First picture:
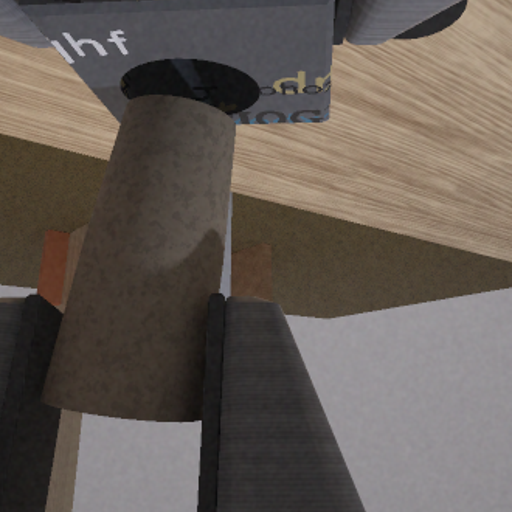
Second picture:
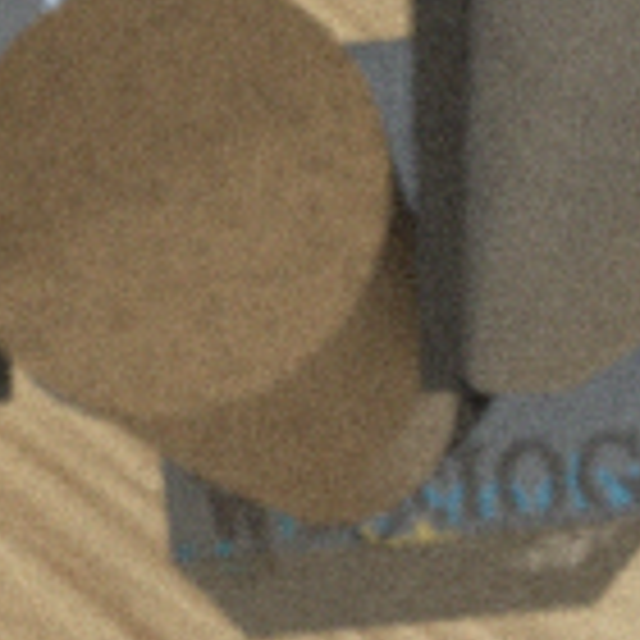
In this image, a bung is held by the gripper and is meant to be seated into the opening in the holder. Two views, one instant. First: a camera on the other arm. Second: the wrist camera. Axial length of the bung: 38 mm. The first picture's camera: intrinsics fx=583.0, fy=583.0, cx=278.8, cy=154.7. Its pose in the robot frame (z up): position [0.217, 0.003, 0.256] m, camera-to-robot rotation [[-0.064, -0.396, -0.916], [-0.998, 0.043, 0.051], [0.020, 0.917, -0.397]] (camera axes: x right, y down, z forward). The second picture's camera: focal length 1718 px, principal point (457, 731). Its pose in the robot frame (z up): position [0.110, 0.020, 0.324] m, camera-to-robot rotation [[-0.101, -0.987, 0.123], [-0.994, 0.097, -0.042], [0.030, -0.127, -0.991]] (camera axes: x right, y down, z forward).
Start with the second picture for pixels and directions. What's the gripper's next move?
Tilt the bung's tail end 8° right, pivoting on its tip. Move the bung 1.7 mm right and 4.6 mm up in the image. Then push it straight in.
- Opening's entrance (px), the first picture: (191, 91)
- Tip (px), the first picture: (181, 119)
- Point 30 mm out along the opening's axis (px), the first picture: (179, 324)
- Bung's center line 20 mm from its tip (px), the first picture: (153, 261)
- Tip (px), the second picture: (334, 403)
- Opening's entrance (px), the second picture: (362, 341)
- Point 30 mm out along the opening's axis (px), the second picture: (339, 166)
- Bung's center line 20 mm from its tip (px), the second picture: (261, 312)
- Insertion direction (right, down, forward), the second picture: [-0.02, 0.05, 1.00]
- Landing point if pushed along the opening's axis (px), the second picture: (336, 411)
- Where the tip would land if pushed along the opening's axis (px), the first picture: (182, 105)
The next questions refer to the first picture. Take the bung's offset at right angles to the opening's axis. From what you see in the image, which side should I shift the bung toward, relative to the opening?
The right
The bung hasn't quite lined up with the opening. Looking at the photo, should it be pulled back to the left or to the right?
It should be pulled back to the right.
